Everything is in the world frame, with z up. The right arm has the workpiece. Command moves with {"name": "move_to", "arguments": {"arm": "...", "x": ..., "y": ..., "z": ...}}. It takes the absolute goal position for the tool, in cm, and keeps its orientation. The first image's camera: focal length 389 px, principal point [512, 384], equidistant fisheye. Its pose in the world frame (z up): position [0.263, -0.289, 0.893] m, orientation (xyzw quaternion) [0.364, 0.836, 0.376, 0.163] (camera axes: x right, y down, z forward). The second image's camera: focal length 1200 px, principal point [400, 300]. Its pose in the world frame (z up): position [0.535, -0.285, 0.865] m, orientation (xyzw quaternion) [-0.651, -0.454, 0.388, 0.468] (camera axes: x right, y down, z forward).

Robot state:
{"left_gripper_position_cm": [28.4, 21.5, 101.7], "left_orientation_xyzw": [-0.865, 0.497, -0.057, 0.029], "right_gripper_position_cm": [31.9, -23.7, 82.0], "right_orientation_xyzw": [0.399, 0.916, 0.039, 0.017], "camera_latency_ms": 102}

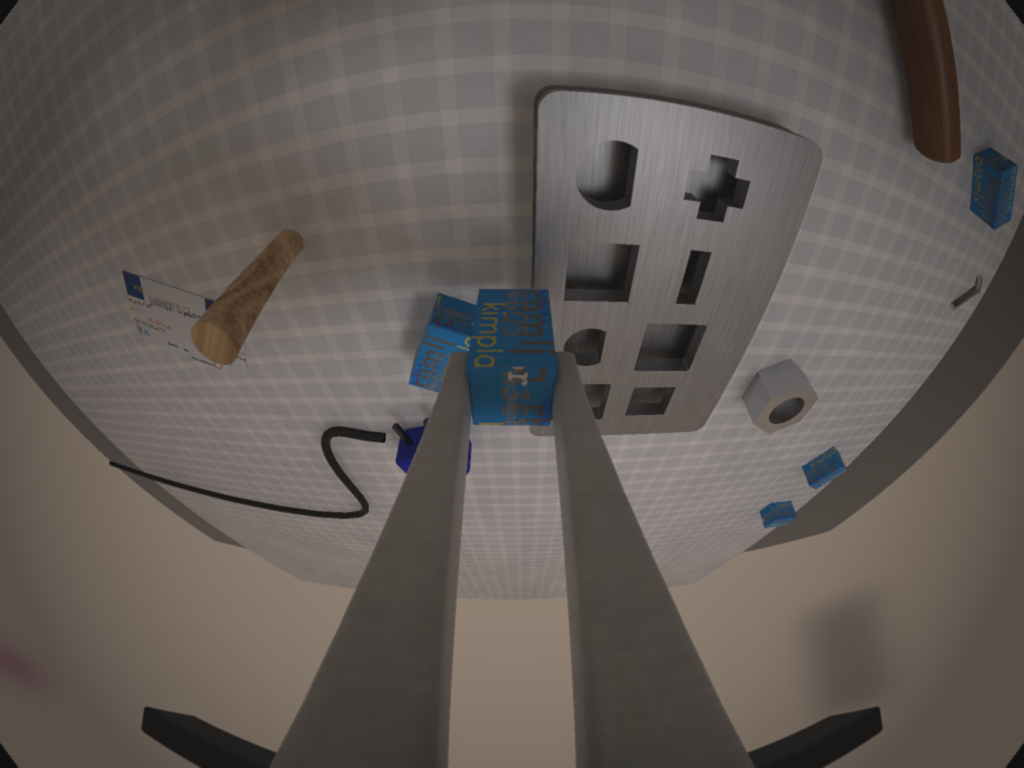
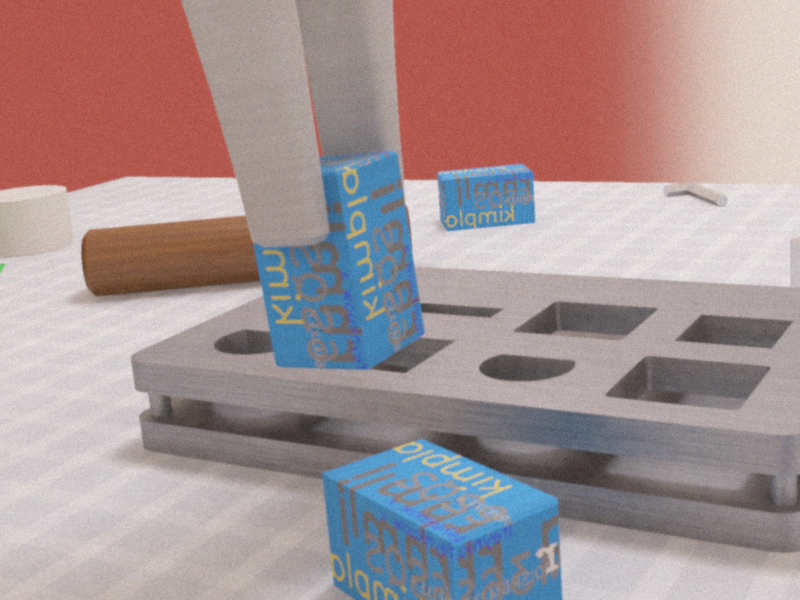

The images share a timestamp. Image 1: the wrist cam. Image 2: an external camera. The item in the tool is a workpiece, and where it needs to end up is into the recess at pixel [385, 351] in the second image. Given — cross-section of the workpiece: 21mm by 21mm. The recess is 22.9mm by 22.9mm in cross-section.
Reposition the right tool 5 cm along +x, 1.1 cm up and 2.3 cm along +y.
{"name": "move_to", "arguments": {"arm": "right", "x": 36.9, "y": -21.4, "z": 83.1}}
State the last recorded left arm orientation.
[-0.865, 0.497, -0.057, 0.029]
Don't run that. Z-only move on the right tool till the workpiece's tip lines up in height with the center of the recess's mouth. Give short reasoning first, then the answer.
Now at [31.9, -23.7, 82.0]
Move by [0.0, 0.0, -1.0]
x: 31.9 + 0.0 = 31.9
y: -23.7 + 0.0 = -23.7
z: 82.0 - 1.0 = 81.0
Answer: {"name": "move_to", "arguments": {"arm": "right", "x": 31.9, "y": -23.7, "z": 81.0}}
